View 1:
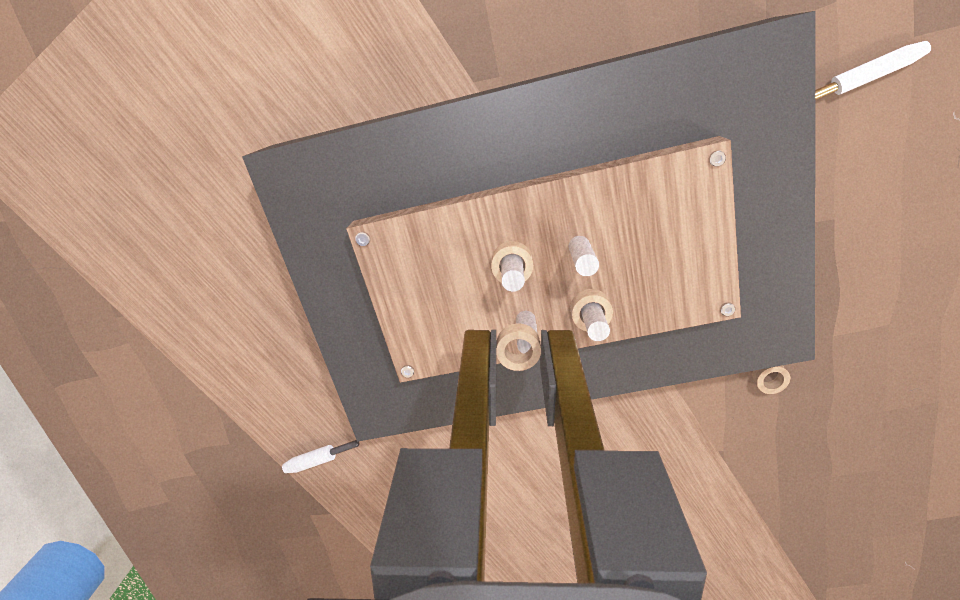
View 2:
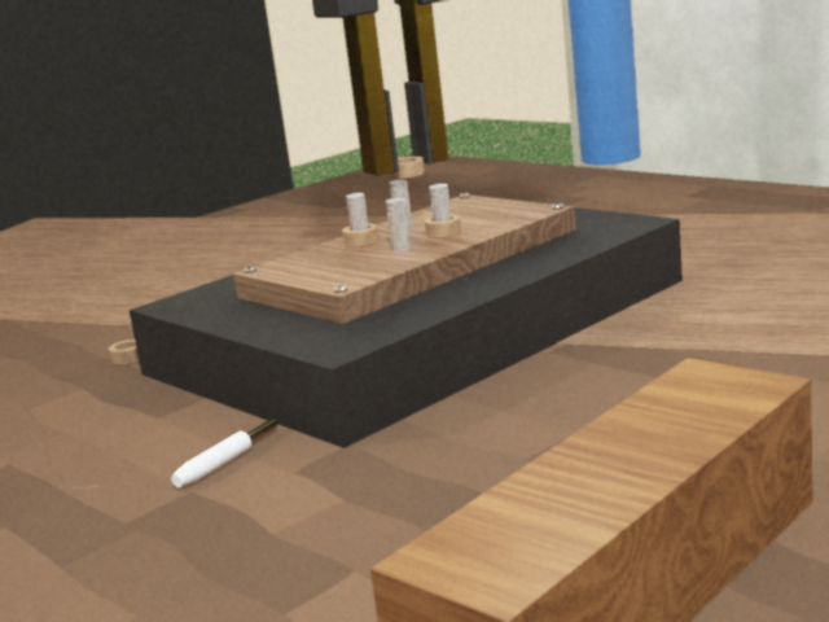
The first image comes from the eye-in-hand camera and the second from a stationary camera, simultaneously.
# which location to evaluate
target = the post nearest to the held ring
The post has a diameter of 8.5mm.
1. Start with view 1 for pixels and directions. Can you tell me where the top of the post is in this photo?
(528, 345)

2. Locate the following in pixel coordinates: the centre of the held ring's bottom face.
(518, 342)

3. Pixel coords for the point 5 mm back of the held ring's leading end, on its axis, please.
(518, 348)

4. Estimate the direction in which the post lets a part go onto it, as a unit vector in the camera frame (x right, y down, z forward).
[0.03, -0.40, 0.91]

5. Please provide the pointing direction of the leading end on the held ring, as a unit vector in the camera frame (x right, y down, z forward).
[0.03, -0.40, 0.91]

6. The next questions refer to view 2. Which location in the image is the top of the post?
(398, 181)

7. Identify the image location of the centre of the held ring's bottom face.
(407, 174)

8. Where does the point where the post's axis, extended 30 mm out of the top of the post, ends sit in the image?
(390, 119)

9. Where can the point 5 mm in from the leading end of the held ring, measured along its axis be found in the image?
(406, 164)

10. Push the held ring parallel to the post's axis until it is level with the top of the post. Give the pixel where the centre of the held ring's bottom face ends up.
(408, 180)

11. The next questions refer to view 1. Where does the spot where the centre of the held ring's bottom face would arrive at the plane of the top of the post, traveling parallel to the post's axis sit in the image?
(517, 338)

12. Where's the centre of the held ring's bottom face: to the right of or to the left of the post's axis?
left

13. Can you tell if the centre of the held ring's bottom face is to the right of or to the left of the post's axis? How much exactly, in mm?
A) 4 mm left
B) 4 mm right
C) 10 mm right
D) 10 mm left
A

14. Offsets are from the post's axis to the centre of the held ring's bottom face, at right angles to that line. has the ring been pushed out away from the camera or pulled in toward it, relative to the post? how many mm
pulled in toward the camera, 3 mm

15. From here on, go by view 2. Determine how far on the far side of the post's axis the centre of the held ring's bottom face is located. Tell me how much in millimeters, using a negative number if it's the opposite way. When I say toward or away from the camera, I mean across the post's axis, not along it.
0
